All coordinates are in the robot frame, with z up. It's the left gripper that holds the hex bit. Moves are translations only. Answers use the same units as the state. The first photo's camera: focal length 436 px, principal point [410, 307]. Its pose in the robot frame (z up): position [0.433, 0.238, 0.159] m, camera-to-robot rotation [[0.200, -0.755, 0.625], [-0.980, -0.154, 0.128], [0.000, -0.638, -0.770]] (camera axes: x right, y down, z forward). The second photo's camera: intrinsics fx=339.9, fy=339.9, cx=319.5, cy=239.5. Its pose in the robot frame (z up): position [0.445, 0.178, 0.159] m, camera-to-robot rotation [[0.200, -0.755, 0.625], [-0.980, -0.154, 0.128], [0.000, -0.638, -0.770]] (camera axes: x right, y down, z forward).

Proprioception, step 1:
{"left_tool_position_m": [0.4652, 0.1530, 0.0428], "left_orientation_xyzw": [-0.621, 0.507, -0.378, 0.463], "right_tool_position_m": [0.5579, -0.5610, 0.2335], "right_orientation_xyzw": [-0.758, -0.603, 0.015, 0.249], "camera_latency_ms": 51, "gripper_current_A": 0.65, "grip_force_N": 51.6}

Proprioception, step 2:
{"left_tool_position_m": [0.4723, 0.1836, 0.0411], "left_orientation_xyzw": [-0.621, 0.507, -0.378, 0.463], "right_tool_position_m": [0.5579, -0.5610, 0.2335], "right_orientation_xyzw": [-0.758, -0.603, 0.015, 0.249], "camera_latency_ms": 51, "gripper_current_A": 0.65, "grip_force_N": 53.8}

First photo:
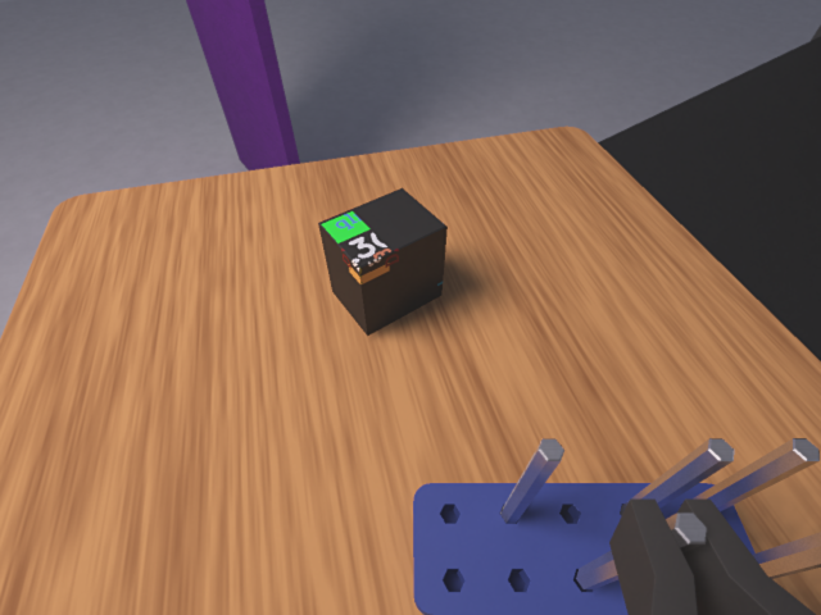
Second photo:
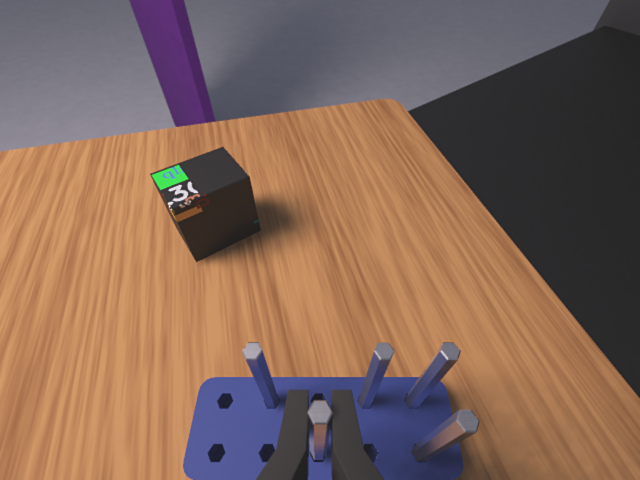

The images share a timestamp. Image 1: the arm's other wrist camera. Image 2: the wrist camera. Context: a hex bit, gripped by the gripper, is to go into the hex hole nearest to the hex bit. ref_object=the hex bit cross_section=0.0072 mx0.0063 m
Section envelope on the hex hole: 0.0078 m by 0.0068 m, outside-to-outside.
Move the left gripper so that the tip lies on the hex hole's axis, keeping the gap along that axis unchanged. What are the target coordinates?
[0.4722, 0.1835, 0.0411]

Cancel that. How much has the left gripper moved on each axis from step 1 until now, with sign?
[0.0071, 0.0306, -0.0017]

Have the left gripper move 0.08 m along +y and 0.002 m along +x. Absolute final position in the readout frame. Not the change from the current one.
[0.4743, 0.2636, 0.0411]
